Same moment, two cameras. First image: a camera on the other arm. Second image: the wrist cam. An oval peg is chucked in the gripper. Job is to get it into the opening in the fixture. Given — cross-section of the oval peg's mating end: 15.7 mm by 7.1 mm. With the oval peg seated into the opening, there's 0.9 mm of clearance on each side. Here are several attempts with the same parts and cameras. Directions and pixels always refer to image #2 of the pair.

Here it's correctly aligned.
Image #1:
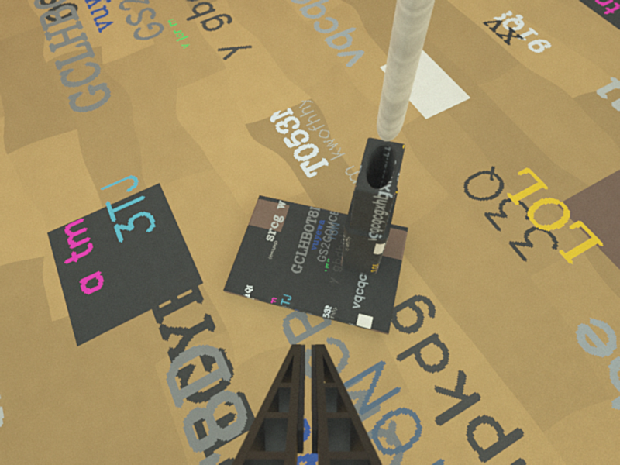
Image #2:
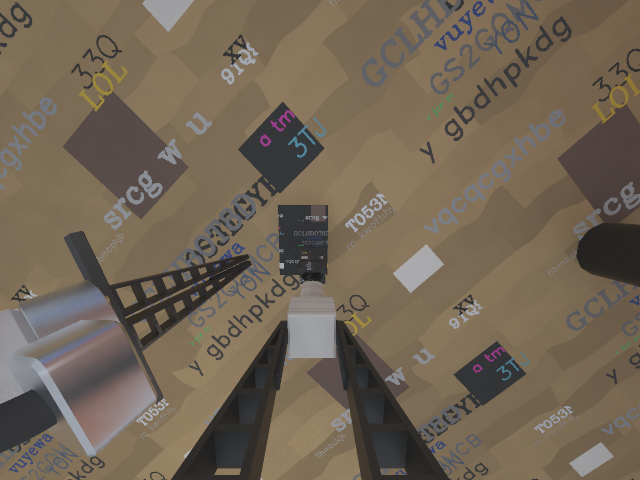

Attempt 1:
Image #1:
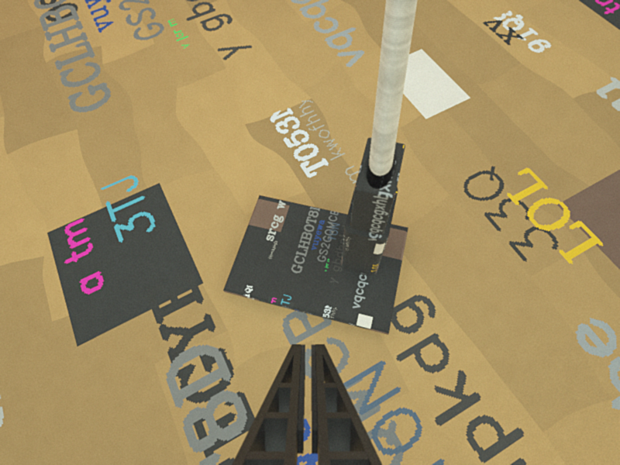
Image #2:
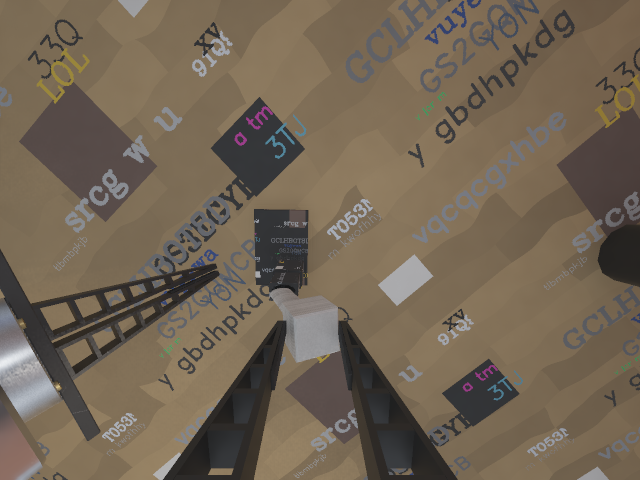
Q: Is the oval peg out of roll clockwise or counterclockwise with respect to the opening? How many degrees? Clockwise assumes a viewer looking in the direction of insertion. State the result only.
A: 3.8° counterclockwise

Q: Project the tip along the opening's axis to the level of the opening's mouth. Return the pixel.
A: [281, 290]

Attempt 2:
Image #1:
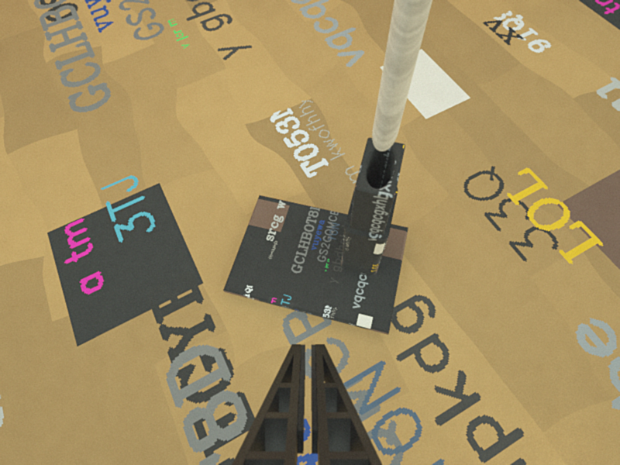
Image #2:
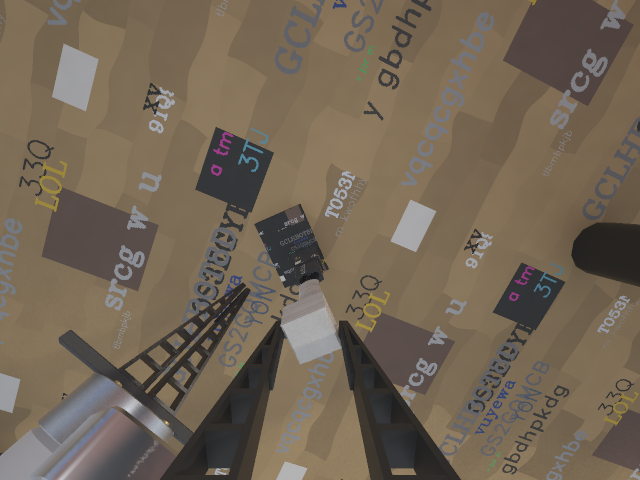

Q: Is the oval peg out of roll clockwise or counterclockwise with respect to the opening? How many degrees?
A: 0.0°

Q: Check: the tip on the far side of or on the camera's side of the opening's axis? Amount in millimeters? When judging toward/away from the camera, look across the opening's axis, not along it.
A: 1 mm to the camera's side

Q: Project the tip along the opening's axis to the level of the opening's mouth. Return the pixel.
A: [308, 277]

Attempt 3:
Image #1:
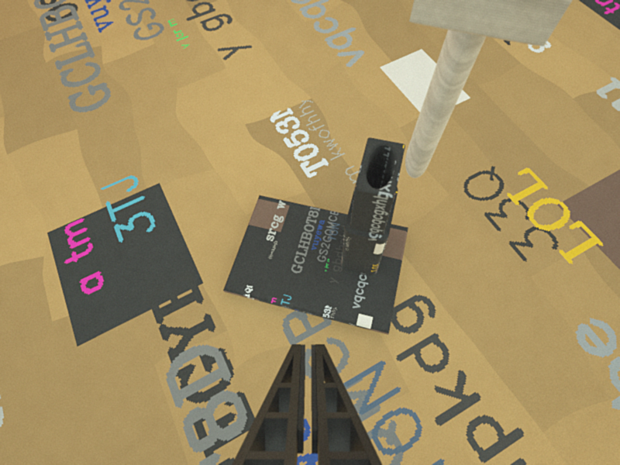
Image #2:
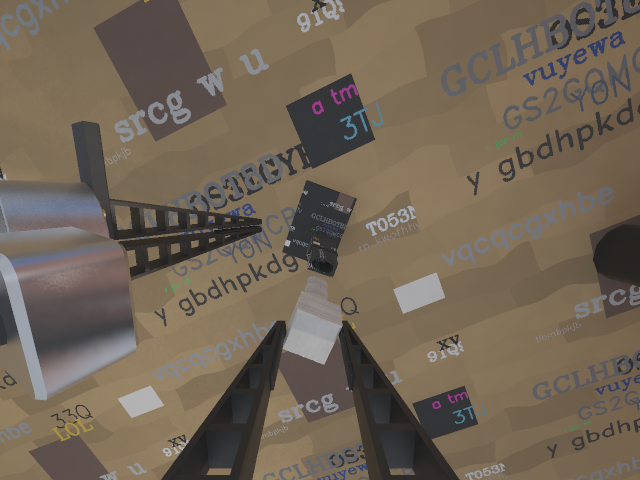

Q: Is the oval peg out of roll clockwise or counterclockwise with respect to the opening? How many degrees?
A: 1.8° clockwise

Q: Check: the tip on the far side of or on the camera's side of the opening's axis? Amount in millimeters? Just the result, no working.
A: 9 mm to the far side

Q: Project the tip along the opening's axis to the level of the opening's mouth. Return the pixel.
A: [317, 277]

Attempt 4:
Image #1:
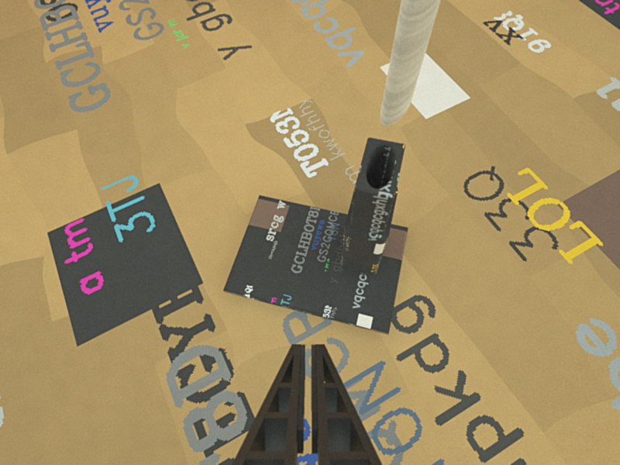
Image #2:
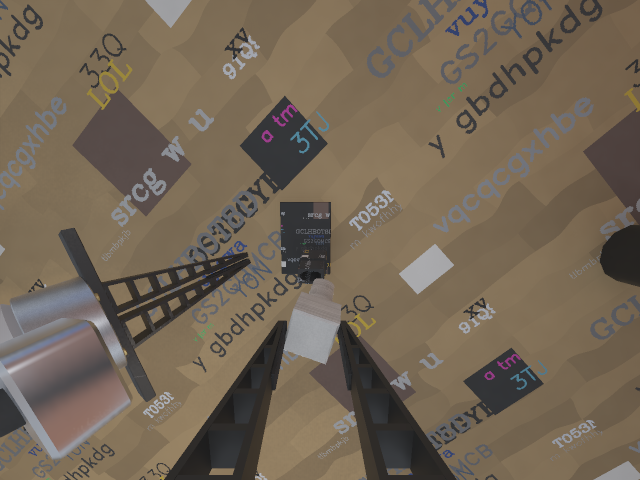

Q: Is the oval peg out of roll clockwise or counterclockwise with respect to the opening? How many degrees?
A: 16.6° clockwise

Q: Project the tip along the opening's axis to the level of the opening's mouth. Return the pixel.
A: [324, 277]
